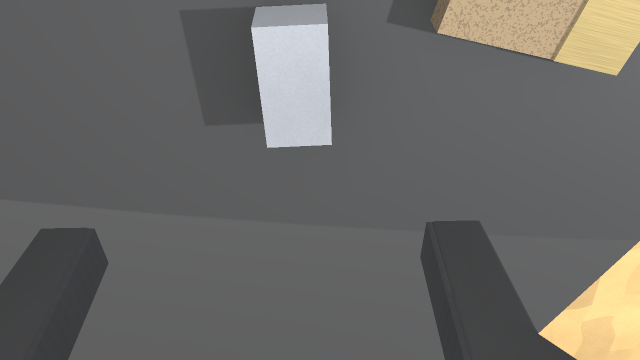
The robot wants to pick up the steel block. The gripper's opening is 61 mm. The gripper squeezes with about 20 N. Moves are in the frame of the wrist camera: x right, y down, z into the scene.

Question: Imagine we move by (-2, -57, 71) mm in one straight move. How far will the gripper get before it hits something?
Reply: All the way

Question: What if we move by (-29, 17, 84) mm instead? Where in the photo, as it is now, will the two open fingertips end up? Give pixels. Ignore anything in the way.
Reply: (124, 260) and (293, 257)

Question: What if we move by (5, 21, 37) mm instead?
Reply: (183, 307) and (411, 302)

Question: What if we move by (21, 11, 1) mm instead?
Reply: (214, 301) and (530, 295)

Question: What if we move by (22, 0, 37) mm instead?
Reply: (246, 226) and (474, 222)

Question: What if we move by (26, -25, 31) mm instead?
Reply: (257, 132) and (497, 128)

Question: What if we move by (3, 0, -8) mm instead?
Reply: (99, 251) and (450, 245)
